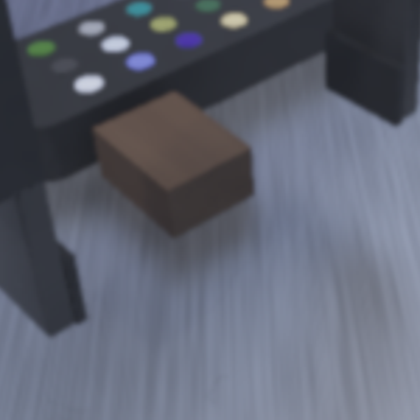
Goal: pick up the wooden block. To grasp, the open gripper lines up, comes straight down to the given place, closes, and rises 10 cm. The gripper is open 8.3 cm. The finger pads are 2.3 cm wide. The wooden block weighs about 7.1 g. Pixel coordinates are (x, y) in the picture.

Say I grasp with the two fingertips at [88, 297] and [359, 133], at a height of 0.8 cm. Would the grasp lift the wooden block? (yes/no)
yes
